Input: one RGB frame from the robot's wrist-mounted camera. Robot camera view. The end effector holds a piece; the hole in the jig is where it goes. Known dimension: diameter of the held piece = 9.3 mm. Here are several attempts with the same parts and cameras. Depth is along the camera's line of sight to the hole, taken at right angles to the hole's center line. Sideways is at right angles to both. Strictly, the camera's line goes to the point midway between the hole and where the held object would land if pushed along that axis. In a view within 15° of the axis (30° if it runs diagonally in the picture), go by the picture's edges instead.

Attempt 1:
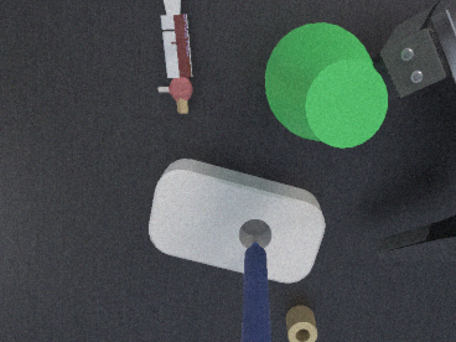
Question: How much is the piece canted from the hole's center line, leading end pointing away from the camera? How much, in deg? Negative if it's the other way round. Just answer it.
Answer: 0
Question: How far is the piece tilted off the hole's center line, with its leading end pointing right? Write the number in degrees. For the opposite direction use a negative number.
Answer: 0
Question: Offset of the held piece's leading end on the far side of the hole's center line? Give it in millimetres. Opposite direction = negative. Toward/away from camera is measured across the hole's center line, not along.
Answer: 0.0
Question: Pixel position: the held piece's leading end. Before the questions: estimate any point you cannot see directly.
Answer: (255, 241)
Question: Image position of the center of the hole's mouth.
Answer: (255, 235)

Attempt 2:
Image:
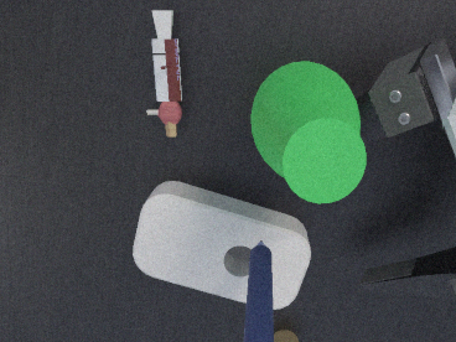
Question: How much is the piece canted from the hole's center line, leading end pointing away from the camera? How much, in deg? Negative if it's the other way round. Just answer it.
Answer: 0
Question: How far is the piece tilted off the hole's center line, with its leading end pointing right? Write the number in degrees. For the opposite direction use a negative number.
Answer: 1
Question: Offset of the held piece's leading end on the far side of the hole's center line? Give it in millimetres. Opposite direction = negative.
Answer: -10.5
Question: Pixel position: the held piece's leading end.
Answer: (261, 241)
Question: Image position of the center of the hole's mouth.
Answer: (240, 261)

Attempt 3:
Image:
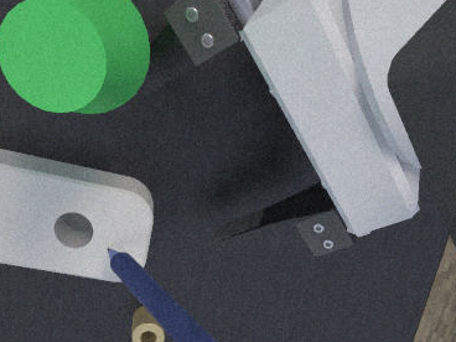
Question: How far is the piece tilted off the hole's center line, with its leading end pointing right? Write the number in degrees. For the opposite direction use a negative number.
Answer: -20
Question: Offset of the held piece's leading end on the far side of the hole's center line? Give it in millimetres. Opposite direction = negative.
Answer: 3.3
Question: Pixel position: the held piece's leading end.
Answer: (108, 248)
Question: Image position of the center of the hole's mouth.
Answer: (73, 230)

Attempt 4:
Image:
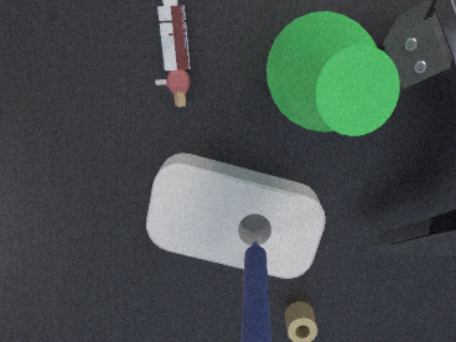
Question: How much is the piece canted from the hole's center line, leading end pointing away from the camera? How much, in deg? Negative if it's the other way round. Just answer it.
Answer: 0
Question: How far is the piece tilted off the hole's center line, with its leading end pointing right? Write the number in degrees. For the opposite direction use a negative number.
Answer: 1
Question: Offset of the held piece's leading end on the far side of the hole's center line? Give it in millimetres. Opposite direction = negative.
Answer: 3.1
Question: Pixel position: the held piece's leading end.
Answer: (255, 241)
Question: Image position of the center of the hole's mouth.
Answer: (254, 230)
